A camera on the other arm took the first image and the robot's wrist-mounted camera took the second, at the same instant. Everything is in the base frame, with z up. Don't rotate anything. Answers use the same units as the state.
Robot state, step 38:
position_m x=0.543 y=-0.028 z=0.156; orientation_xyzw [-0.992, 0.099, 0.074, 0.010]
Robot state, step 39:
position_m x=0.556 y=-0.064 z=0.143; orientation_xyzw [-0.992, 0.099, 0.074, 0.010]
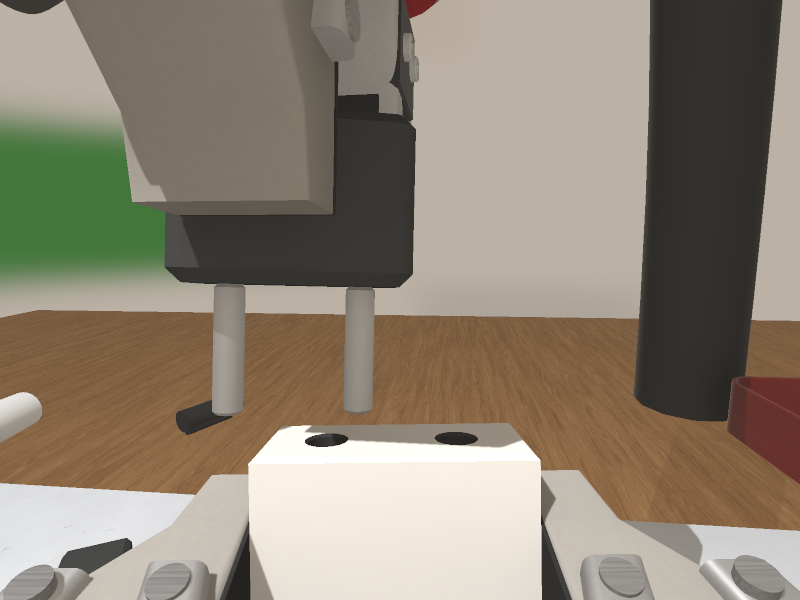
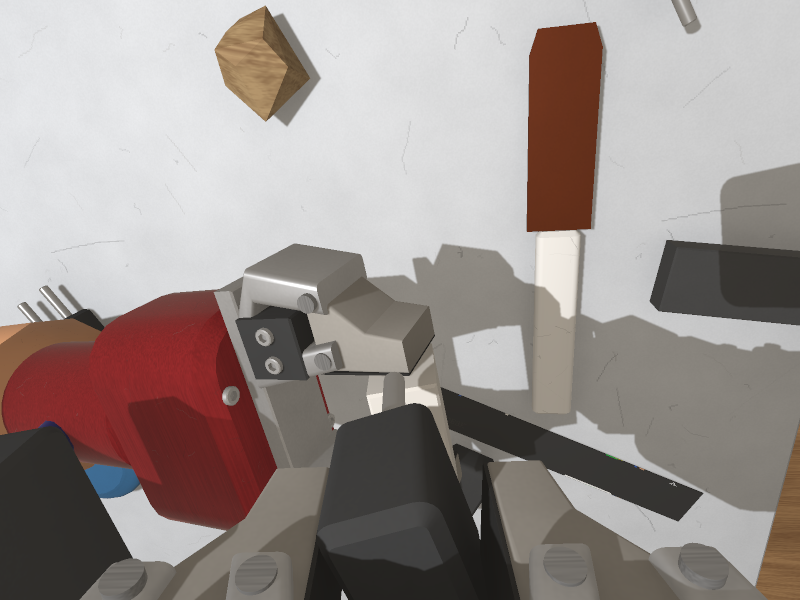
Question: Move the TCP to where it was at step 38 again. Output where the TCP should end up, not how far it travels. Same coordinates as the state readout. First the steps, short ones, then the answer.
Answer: Now at x=0.556 y=-0.064 z=0.143
Move by x=-0.013 y=0.036 z=0.013
x: 0.556 - 0.013 = 0.543
y: -0.064 + 0.036 = -0.028
z: 0.143 + 0.013 = 0.156
Answer: x=0.543 y=-0.028 z=0.156
